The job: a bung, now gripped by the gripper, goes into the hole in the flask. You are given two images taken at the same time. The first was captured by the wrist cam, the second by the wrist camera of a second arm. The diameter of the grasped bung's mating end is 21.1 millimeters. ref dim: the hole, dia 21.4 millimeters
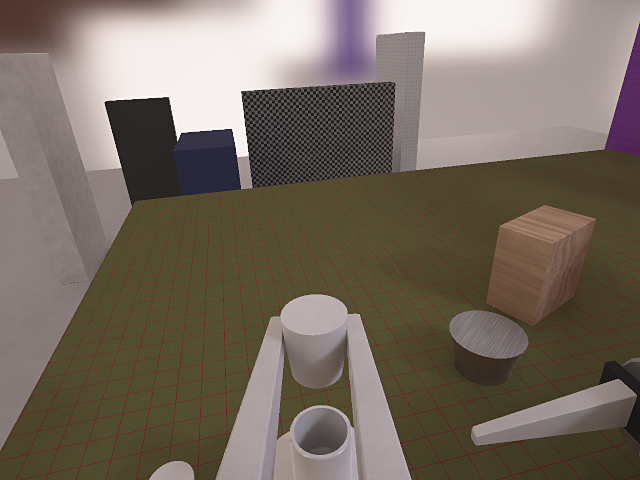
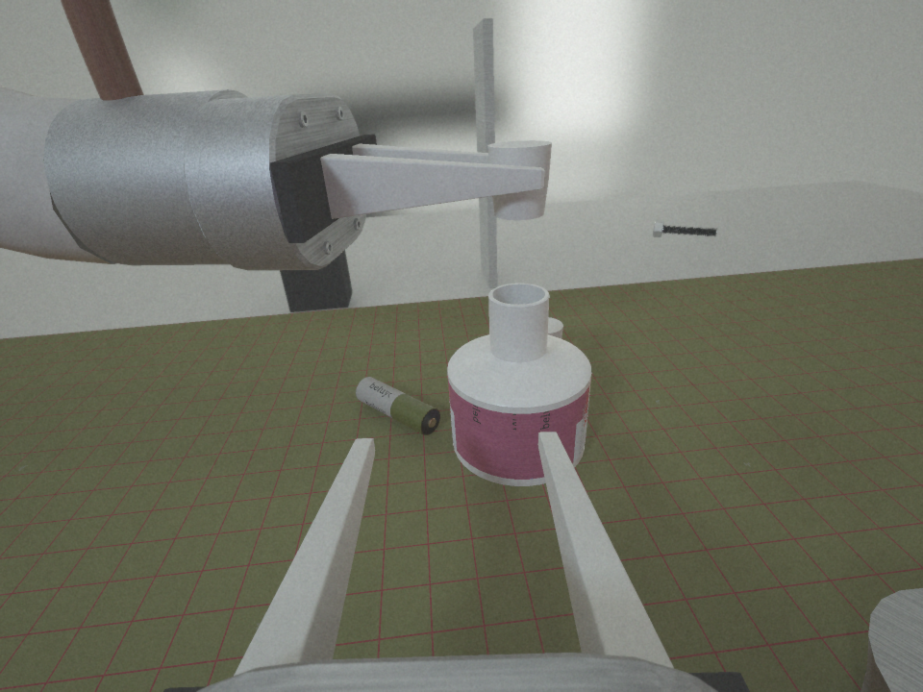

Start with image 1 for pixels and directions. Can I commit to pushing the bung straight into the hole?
Yes. It's lined up and straight, so guide it straight in.
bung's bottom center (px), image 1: [317, 368]
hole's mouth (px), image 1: [320, 429]
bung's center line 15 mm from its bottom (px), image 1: [315, 335]
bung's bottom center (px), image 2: [519, 214]
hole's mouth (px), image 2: [518, 293]
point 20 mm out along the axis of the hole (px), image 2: [518, 246]
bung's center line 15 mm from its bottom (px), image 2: [519, 172]
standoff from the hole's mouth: 32.2 mm
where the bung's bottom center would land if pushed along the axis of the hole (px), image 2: [518, 293]
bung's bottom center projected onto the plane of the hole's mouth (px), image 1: [320, 429]
